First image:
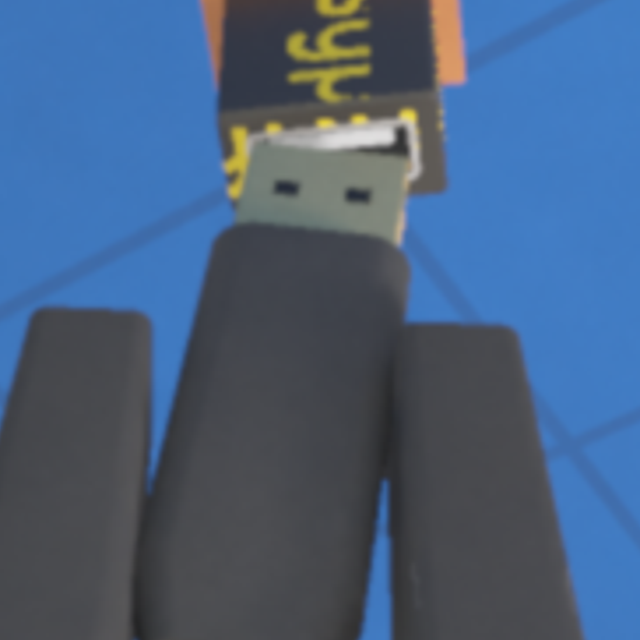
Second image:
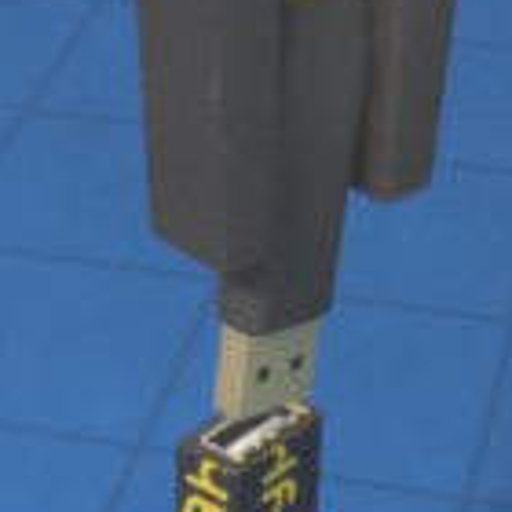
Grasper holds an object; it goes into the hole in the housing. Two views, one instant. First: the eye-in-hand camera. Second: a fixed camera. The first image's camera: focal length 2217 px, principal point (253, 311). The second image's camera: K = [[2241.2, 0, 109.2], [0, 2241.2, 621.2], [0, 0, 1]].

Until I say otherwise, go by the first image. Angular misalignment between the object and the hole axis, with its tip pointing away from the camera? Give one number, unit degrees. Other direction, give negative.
0

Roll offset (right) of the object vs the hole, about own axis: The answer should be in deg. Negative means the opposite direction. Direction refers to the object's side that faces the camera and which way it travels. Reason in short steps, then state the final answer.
Across its tip, its midline runs from (251, 163) to (407, 180)
Matched to the hole, that would run from (252, 174) to (407, 169)
So it's rolled about 10° right
=> 10

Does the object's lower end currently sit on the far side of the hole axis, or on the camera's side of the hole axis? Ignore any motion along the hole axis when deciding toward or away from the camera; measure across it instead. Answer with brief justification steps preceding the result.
The first image: tip at (329, 171), hole at (332, 156)
The second image: tip at (261, 402), hole at (250, 425)
Let g be the gap along the axis, d the offset away from the first image's camera, and s the offset to the right in the first image
s ≈ -0.3 mm
In the first image it looks 1.1 mm out along the axis: 0.58 g + 0.82 d = 1.1
In the second image it looks 2.9 mm out along the axis: 0.82 g + 0.4 d - 0.41 s = 2.9
Solving: g = 4.2 mm, d = -1.6 mm
=> camera's side

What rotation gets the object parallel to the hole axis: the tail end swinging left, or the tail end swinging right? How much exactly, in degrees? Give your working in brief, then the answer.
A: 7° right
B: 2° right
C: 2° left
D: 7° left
Tip at (329, 171)
30 mm back along its center line: (277, 437)
If it were straight, that would be at (329, 439)
The difference has a component of 51.9 px left
At about 15.2 px/mm, that's 51.9 / 15.2 = 3.4 mm
Its tail end leans asin(3.4 / 30) = 7° that way, so its tip points right
=> A
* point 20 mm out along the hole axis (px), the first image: (333, 319)
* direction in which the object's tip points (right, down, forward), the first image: [0.14, -0.63, 0.77]
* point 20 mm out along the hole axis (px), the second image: (255, 284)
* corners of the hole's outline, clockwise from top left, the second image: (203, 440), (266, 397), (296, 411), (233, 455)
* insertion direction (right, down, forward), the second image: [0.01, 0.76, 0.64]
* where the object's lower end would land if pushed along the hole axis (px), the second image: (260, 430)
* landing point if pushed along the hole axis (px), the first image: (329, 140)
